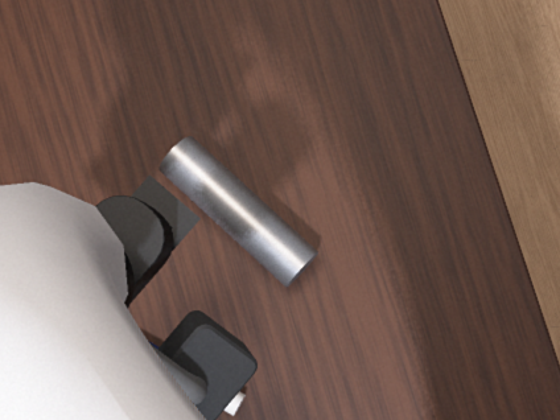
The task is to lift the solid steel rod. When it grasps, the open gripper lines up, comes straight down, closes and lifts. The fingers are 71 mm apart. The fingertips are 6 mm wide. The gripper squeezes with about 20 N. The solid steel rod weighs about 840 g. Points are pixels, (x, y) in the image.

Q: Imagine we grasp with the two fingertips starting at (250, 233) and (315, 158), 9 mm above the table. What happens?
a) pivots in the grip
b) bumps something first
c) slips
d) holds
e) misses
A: b
